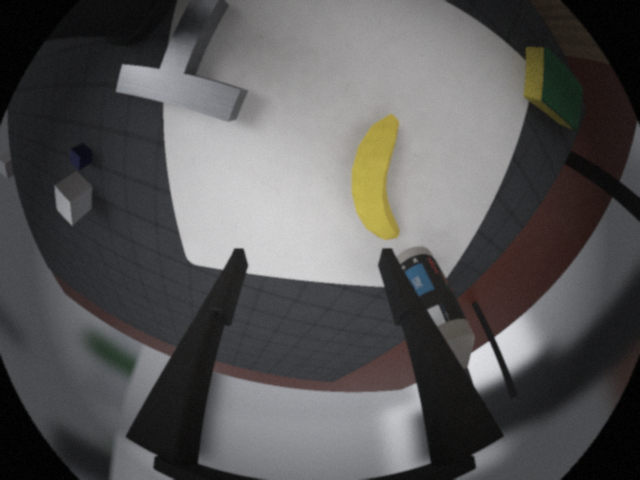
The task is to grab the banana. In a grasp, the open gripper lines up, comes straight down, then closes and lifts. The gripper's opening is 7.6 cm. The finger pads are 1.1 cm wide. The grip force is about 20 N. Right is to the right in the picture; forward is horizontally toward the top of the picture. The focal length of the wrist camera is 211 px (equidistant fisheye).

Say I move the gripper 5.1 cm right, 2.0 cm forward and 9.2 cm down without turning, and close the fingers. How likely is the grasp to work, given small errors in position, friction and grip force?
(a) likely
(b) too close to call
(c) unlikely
a

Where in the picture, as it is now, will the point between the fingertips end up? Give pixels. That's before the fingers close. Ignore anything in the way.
[370, 169]

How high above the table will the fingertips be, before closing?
0.9 cm

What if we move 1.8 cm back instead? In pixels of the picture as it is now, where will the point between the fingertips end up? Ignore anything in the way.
[313, 279]

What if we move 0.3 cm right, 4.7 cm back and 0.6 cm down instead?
[319, 299]

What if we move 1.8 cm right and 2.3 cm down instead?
[341, 233]

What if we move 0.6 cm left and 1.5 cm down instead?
[303, 241]

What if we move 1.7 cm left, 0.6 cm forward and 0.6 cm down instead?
[281, 243]

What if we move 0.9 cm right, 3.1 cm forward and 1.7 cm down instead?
[328, 192]

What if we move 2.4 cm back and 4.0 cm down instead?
[313, 246]

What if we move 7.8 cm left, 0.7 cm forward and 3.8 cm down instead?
[209, 215]
